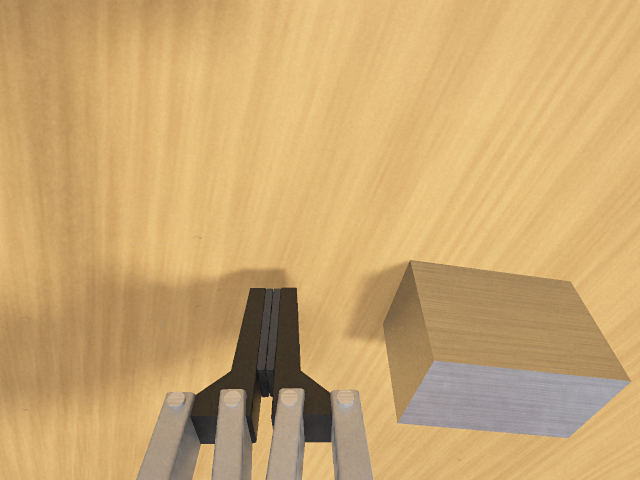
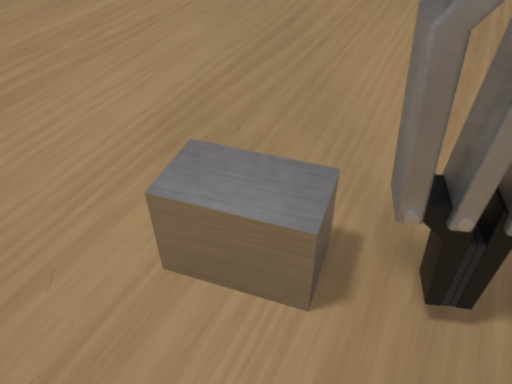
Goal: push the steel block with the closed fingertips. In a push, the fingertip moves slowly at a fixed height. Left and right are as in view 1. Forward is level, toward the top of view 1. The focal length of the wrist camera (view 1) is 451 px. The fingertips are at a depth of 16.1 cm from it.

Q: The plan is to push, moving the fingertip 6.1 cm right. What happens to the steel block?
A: It slides, and turns clockwise by about 10° (seen from above).

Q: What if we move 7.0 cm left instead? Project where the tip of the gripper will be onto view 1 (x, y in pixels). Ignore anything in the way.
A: [78, 304]
